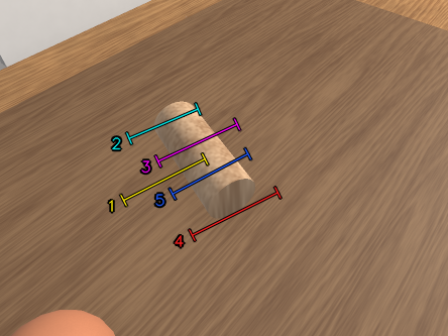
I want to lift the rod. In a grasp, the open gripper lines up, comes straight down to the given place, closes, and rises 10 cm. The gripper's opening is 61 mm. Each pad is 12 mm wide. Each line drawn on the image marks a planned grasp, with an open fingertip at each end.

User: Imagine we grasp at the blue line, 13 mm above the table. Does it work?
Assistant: Yes.
